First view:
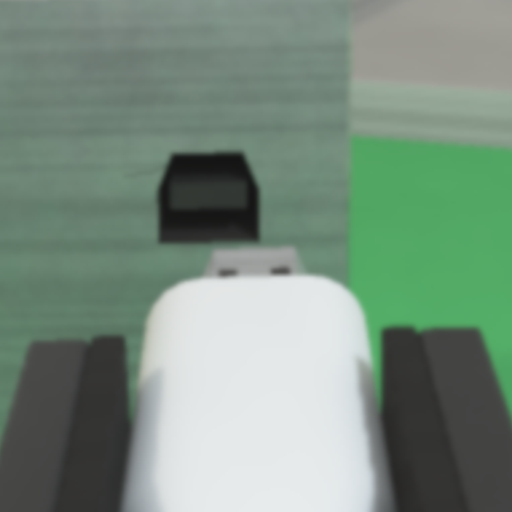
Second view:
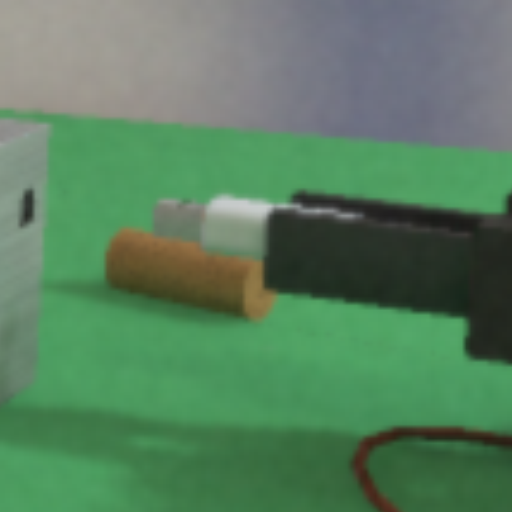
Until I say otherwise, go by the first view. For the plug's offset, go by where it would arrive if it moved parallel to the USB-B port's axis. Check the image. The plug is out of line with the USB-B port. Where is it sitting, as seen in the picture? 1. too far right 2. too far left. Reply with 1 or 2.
1
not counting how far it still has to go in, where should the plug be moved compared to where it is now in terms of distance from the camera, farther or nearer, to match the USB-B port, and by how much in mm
farther, 1 mm
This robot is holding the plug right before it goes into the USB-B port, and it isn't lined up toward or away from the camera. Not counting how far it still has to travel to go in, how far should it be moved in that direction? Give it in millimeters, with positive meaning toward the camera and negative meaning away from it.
-1 mm
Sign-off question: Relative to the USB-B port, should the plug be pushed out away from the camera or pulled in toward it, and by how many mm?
Out away from the camera, 1 mm
